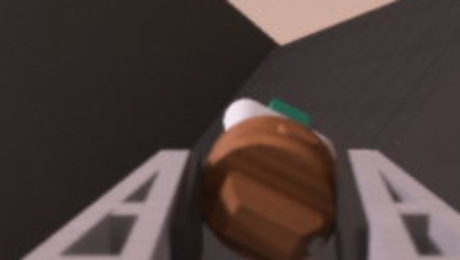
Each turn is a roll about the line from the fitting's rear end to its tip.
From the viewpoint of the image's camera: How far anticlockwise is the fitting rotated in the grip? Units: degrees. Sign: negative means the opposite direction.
-27
